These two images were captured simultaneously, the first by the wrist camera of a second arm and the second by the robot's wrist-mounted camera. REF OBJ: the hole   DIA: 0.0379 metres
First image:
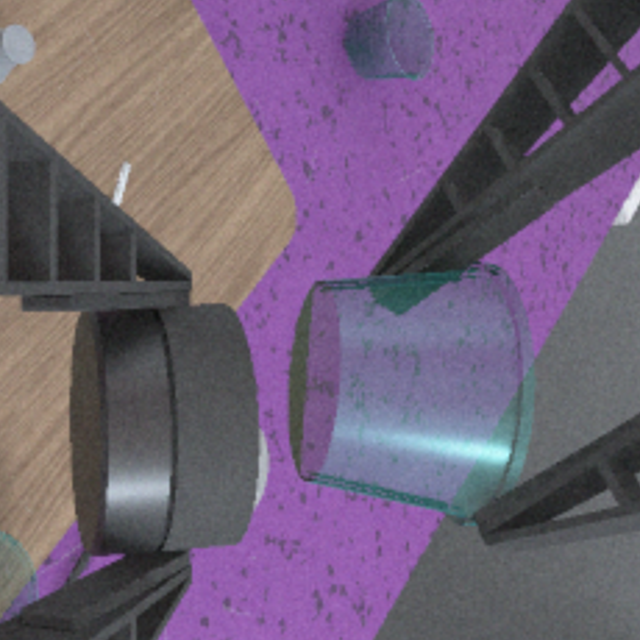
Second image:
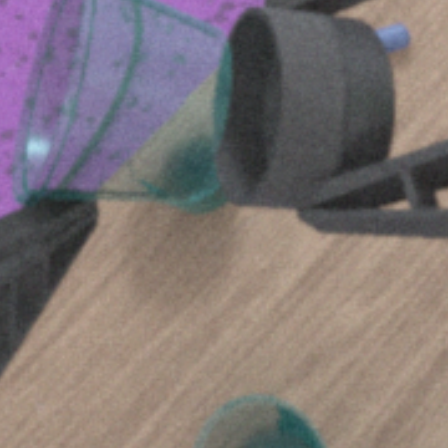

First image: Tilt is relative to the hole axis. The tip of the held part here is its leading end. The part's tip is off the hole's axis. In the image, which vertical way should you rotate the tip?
Down
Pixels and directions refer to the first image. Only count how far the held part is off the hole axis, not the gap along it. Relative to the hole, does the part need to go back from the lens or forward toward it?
Back from the lens, 8.1 mm.
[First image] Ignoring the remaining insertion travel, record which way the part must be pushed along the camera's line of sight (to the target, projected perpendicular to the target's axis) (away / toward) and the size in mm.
Away, 8.1 mm
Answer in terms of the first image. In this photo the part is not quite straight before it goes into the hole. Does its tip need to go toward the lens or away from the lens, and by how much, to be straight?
Toward the lens, 5°
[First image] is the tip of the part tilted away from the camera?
yes
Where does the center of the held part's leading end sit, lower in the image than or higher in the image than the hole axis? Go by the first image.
higher
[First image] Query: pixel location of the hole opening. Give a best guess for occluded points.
(224, 423)
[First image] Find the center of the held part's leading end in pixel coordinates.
(311, 380)
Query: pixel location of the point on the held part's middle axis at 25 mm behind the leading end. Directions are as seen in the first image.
(450, 390)
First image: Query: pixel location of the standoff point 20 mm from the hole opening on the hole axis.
(333, 418)
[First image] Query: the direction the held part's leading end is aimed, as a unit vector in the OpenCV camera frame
[-0.97, -0.09, -0.22]
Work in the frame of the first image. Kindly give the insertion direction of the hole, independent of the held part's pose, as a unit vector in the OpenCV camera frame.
[-0.95, 0.00, -0.31]
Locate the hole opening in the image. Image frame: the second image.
(243, 104)
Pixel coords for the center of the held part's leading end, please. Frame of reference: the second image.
(195, 113)
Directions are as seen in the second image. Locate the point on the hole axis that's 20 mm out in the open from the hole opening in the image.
(150, 95)
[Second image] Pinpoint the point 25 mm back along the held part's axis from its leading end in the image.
(70, 84)
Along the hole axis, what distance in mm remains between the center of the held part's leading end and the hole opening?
13.3 mm
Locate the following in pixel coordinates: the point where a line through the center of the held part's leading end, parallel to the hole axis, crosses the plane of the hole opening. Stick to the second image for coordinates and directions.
(260, 119)
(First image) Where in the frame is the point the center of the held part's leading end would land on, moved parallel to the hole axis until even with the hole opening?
(236, 382)
